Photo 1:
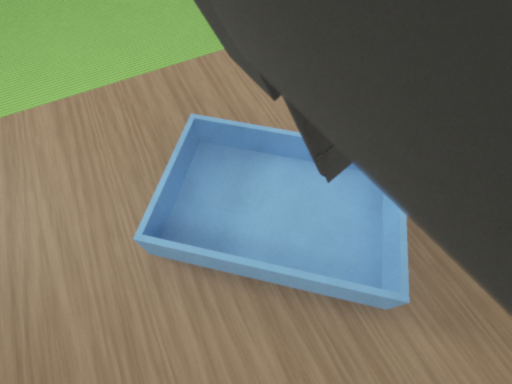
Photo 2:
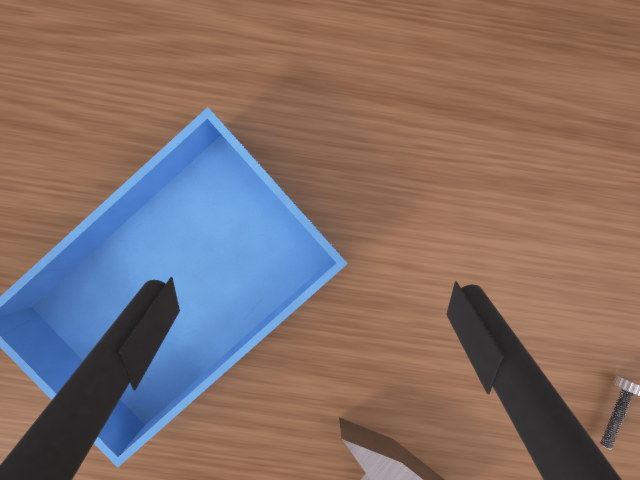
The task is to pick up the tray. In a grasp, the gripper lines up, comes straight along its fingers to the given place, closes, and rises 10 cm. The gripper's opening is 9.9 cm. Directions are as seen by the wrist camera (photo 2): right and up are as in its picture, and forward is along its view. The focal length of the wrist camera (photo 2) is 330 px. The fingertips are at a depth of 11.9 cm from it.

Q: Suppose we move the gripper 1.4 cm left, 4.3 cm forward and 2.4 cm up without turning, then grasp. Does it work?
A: No

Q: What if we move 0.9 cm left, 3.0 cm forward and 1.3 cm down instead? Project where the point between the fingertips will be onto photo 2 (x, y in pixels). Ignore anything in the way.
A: (296, 314)

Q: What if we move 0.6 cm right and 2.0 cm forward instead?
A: (328, 288)

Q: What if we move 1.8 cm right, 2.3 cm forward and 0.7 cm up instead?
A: (357, 270)

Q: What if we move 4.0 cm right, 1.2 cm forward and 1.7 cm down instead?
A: (416, 333)

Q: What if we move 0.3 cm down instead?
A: (314, 305)

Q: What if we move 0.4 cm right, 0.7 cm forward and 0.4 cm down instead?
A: (325, 302)

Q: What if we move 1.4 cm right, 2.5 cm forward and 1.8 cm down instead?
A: (346, 327)

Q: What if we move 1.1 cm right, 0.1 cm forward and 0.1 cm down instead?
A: (343, 298)
